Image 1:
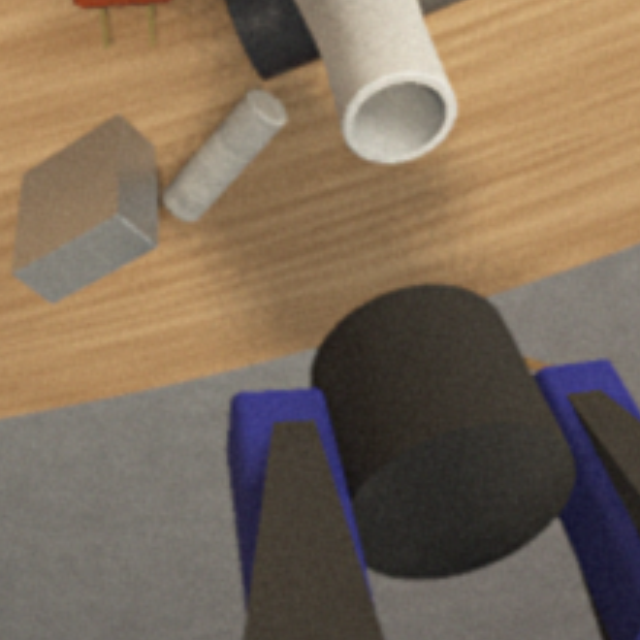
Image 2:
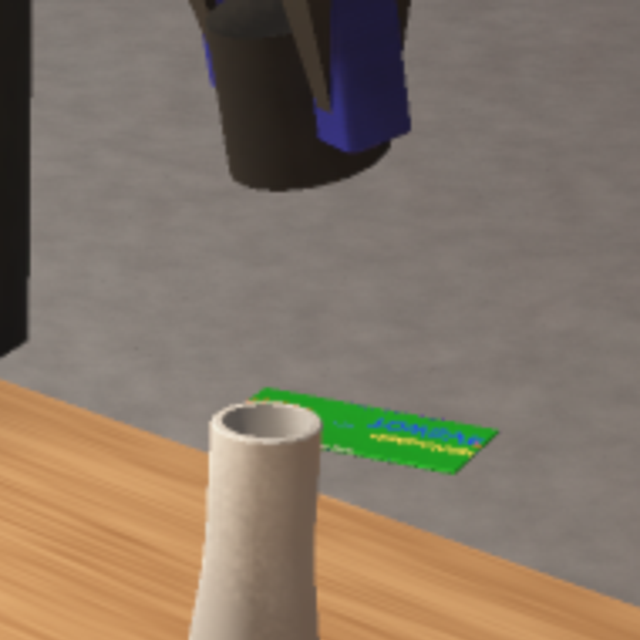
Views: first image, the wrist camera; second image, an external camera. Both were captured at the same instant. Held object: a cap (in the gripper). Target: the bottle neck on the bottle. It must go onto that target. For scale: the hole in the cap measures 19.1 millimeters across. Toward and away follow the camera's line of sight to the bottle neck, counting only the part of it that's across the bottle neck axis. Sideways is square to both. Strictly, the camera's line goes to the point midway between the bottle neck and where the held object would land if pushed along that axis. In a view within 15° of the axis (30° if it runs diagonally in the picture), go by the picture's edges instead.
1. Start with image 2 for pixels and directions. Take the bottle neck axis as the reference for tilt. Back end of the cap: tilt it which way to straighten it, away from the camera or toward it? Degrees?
Away from the camera, 6°

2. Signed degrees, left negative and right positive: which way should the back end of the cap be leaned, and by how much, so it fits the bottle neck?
+11°

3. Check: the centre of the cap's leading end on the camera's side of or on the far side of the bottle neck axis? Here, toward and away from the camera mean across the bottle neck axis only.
camera's side
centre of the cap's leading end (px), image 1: (409, 364)
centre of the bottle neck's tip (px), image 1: (400, 120)
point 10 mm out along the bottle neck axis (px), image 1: (414, 164)
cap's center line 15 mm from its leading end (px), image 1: (442, 451)
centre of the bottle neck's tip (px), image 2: (266, 421)
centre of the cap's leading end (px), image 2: (309, 158)
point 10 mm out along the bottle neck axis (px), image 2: (270, 362)
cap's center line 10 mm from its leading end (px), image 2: (300, 94)
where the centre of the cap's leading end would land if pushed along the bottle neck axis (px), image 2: (291, 438)
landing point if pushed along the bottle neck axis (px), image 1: (347, 122)
